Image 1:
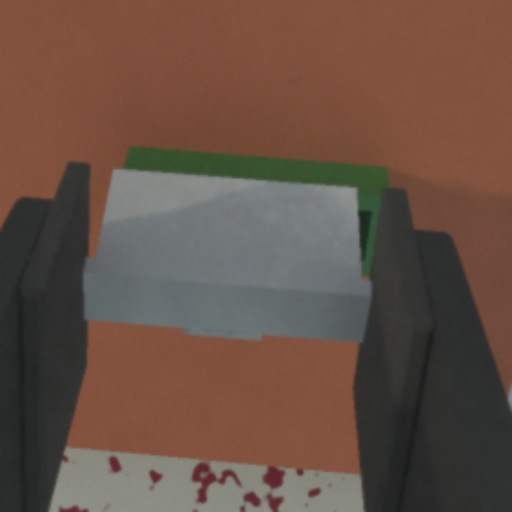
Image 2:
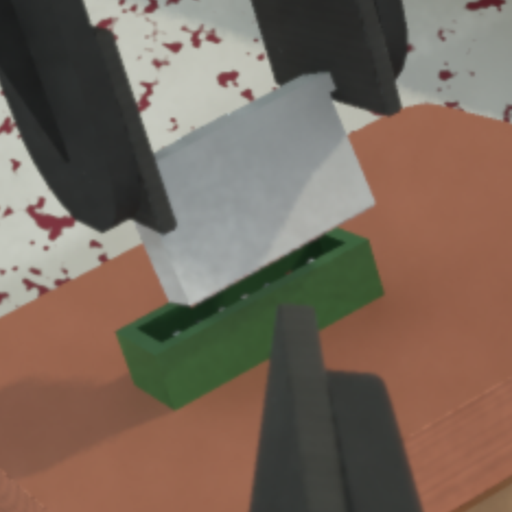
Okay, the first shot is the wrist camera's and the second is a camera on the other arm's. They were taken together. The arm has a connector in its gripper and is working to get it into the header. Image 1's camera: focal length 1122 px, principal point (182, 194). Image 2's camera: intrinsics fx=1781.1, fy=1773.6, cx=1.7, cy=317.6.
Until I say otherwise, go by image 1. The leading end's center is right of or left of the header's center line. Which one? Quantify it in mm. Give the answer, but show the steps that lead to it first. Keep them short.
Leading end at (232, 197), header at (252, 226)
Gap along the axis ≈ 4.2 mm
Pushed straight in, it lands at (234, 178)
Its miss has a component of 20.7 px left
Scale that way ≈ 9.56 px/mm
Offset = 20.7 / 9.56 = 2.2 mm
So: Left, 2.2 mm
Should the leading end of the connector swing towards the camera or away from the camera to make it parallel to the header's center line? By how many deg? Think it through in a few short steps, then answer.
Leading end at (232, 197)
10 mm back along its center line: (227, 266)
If it were straight, that would be at (228, 247)
The difference has a component of 20.0 px away from the camera
At about 9.29 px/mm, that's 20.0 / 9.29 = 2.2 mm
Its rear end leans asin(2.2 / 10) = 13° that way, so its leading end points towards the camera
So: Away, 13 degrees
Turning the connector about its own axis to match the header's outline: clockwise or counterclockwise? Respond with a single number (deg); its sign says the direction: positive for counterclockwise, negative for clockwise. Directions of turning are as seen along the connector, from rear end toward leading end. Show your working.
Across its leading end, its midline runs from (114, 188) to (352, 207)
Matched to the header, that would run from (114, 188) to (352, 207)
So it's rolled about 0°
So: 0
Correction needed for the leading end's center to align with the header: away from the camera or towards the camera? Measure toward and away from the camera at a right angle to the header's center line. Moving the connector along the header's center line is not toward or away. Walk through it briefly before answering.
Image 1: leading end at (232, 197), header at (252, 226)
Image 2: leading end at (273, 254), header at (241, 285)
Let g be the gap along the axis, d the offset away from image 1's camera, and s the offset to the right in image 1
s ≈ -2.2 mm
In image 1 it looks -2.8 mm out along the axis: 0.49 g + 0.87 d + 0.02 s = -2.8
In image 2 it looks 2.1 mm out along the axis: 0.9 g + 0.39 d - 0.18 s = 2.1
Solving: g = 4.3 mm, d = -5.6 mm
So: Away
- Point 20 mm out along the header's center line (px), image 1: (246, 334)
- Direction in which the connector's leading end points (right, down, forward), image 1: [0.08, -0.64, 0.76]
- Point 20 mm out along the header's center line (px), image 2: (188, 123)
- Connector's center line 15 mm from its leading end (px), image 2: (218, 128)
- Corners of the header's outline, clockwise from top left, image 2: (135, 328), (316, 230), (346, 242), (161, 343)
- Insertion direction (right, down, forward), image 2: [0.33, 0.85, 0.40]
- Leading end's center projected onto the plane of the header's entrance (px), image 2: (284, 288)
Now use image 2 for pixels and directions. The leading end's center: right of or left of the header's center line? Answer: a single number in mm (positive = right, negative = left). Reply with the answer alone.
4.3
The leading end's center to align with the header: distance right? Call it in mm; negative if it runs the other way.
-4.3
